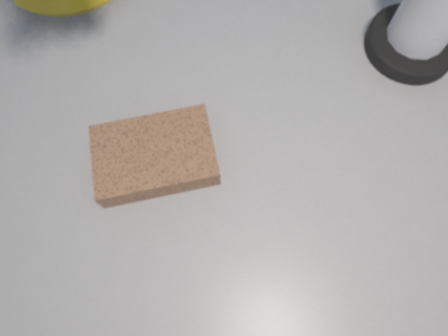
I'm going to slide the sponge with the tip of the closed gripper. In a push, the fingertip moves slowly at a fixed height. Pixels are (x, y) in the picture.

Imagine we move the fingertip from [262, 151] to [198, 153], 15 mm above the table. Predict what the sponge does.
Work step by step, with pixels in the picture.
In the picture, it goes mostly left.
The center of mass is at [155, 155].
The push's line passes through the center of mass.
Pushing left, through the center of mass, slides it with almost no turn.
Answer: It slides along with almost no turn.
